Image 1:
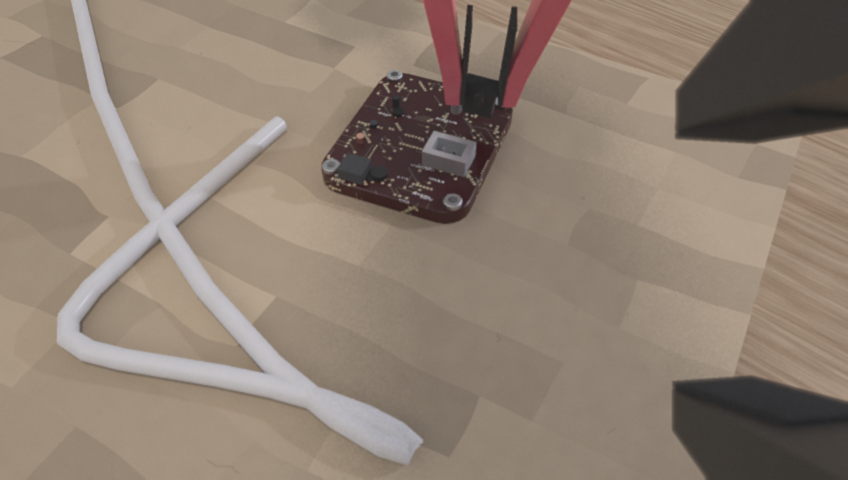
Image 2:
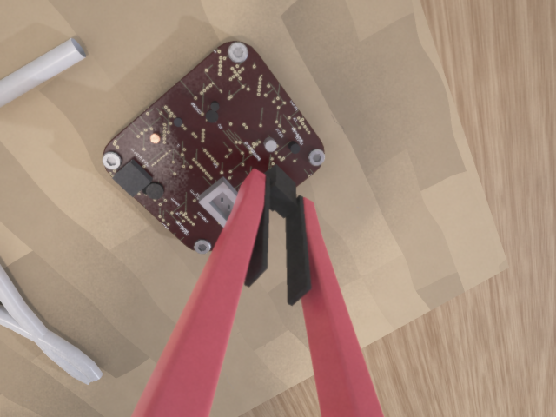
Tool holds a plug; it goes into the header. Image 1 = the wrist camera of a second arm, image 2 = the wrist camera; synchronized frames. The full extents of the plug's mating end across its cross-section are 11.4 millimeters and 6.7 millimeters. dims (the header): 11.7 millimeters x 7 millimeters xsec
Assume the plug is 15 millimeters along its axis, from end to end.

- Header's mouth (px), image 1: (449, 146)
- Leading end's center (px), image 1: (478, 108)
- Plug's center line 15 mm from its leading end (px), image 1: (482, 85)
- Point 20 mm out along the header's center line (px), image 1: (451, 103)
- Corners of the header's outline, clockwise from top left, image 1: (437, 136), (467, 144), (460, 156), (431, 148)
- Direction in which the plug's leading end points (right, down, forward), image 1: [0.00, 0.39, 0.92]
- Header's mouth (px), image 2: (225, 207)
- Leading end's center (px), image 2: (279, 178)
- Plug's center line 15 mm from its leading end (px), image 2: (279, 202)
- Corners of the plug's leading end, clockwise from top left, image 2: (262, 173), (276, 163), (295, 183), (282, 192)
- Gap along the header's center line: 1.5 mm
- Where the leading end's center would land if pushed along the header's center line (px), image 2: (278, 177)
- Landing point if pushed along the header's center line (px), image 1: (478, 111)

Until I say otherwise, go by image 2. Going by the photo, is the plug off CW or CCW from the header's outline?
It's off 4° CCW.

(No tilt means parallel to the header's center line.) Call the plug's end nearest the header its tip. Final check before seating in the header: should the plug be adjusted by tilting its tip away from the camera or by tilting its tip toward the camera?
It should be adjusted by tilting its tip 13° away from the camera.

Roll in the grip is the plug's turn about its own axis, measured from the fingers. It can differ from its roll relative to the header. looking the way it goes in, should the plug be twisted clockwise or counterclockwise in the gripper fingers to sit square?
counterclockwise

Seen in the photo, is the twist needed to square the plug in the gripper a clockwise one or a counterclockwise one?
It's a counterclockwise twist.

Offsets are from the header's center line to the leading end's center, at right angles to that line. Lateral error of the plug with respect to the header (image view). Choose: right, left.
Right

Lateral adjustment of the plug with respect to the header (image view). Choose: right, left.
Left

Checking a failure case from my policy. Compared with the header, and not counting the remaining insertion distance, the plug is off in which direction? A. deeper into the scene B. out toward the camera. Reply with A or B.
B

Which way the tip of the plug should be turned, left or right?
It should be turned to the left.

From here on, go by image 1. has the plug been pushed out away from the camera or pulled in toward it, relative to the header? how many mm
pushed out away from the camera, 21.4 mm

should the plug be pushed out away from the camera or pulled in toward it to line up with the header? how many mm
pulled in toward the camera, 21.4 mm

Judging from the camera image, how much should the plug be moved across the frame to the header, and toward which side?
10.2 mm toward the left

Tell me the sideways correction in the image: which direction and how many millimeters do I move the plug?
Left, 10.2 mm
